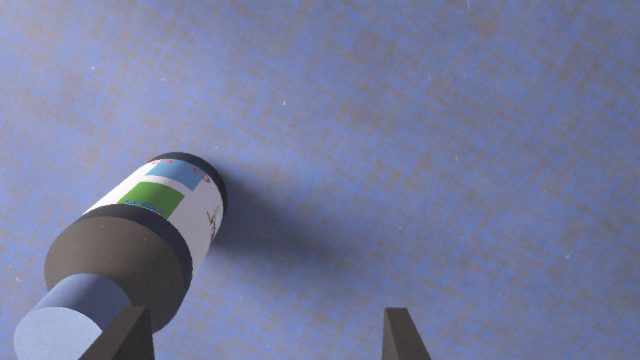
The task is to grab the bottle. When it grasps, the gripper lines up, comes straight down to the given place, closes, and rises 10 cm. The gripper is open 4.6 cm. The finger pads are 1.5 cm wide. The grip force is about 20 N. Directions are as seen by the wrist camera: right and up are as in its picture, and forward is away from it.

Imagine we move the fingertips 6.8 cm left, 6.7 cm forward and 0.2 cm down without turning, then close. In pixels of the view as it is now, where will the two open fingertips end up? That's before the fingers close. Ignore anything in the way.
[16, 280] and [154, 280]

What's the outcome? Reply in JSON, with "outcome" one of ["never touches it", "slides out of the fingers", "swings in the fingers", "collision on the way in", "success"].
{"outcome": "success"}
